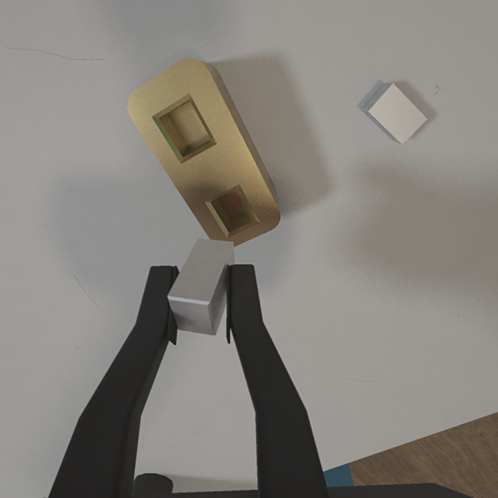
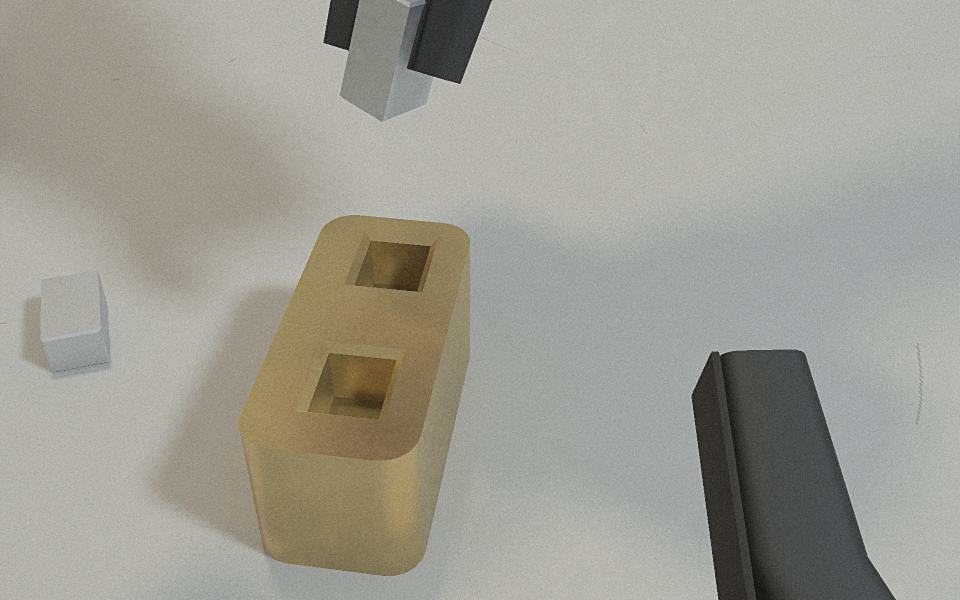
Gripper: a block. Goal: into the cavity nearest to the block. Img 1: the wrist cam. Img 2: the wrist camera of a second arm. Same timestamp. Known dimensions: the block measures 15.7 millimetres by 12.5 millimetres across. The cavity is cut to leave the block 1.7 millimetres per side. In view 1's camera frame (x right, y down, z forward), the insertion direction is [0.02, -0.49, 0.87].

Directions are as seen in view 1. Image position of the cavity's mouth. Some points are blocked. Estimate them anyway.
[232, 212]
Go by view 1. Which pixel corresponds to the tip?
[218, 256]
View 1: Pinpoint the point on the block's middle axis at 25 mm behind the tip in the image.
[195, 310]
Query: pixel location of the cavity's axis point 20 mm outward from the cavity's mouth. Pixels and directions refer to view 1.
[229, 229]
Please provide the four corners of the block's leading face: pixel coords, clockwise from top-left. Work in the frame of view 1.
[200, 238], [232, 242], [234, 272], [205, 268]
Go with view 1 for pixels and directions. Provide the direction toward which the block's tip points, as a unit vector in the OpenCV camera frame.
[0.20, -0.64, 0.75]
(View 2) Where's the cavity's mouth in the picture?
[392, 260]
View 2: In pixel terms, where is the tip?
[382, 102]
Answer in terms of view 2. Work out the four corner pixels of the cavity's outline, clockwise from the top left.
[370, 234], [430, 240], [416, 286], [353, 280]
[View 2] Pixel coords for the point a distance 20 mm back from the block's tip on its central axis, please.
[402, 19]
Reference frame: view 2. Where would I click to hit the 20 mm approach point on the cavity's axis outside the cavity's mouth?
[389, 194]
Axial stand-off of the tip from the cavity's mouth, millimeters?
47.1 mm
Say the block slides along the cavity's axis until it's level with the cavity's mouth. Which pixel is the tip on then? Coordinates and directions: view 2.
[392, 267]
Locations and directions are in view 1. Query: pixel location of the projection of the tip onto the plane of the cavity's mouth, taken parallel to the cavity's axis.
[228, 208]
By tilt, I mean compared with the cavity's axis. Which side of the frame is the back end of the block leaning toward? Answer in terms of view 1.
Left
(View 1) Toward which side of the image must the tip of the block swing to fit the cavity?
Left
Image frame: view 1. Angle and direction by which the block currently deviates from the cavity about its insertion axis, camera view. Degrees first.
27.4° clockwise
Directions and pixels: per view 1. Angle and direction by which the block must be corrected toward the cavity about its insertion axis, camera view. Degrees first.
27.4° counterclockwise
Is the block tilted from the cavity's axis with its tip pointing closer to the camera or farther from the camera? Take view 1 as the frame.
Closer
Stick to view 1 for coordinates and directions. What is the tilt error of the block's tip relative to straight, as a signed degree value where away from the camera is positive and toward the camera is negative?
-13.0°
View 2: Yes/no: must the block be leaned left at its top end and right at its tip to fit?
yes
